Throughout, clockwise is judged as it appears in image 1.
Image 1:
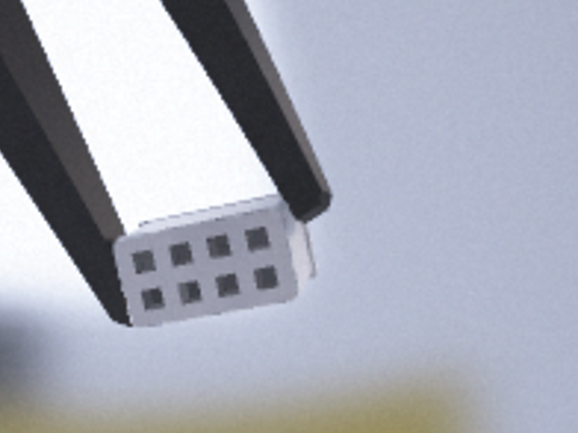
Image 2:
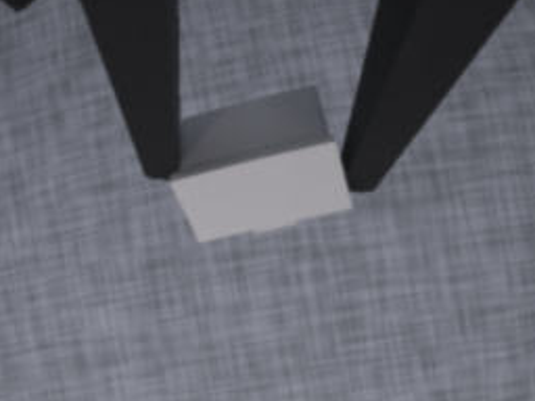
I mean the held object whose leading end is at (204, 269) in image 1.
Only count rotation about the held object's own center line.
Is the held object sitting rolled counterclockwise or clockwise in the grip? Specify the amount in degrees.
21 degrees clockwise
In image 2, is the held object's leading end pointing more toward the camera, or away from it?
away
